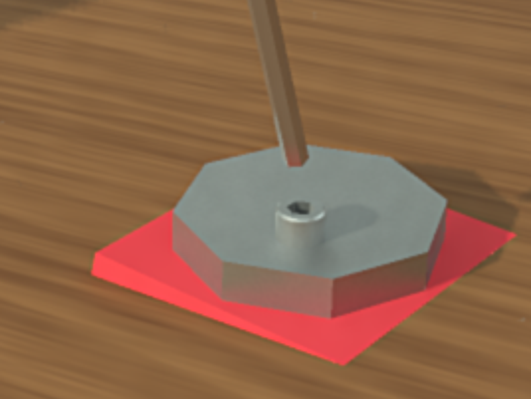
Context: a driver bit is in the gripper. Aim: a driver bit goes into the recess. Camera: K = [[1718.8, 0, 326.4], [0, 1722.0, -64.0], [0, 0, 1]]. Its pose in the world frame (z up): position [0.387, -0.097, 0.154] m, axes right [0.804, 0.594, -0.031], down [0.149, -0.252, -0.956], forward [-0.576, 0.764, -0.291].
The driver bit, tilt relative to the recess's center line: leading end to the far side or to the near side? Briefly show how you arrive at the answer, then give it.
If it were straight, the driver bit would be seen about 63° from end-on
It's seen about 48° from end-on
Its tail end leans 63 - 48 = 15° to the near side, so its leading end points to the far side
Final answer: far side
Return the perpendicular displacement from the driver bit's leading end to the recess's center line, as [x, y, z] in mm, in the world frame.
[-1.2, 3.5, 0.1]
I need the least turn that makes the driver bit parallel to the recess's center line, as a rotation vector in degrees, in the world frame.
[-19, 0, 2]
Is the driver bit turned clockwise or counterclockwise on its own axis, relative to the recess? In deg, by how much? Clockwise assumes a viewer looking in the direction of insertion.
Unclear from this view: probably between 5° clockwise and 30° counterclockwise. A closer look or another angle would help.
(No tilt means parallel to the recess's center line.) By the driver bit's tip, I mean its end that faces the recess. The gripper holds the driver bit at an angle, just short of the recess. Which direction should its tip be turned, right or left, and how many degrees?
Left, 11 degrees
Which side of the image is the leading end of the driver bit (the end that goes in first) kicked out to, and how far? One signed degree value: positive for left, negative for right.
-11°
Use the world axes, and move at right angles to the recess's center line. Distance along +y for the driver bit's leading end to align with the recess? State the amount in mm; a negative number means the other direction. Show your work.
Move right ≈ 1.1 mm, along [0.80, 0.59, -0.07]
Move to the far side ≈ 3.5 mm, along [-0.59, 0.81, 0.05]
y: 1.1 × 0.59 + 3.5 × 0.81 = 3.5 mm
Final answer: 3.5
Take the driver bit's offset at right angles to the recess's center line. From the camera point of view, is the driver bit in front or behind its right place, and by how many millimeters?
In front, 3.5 mm
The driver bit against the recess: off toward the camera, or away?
toward the camera
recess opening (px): [301, 207]
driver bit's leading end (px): [296, 160]
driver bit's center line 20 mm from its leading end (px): [277, 73]
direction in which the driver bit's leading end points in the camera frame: [0.15, 0.81, 0.57]
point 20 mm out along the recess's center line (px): [304, 107]
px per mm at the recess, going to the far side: 2.7
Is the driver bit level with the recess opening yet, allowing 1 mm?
no
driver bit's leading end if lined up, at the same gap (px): [303, 151]
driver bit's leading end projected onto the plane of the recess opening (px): [294, 217]
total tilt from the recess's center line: 19°
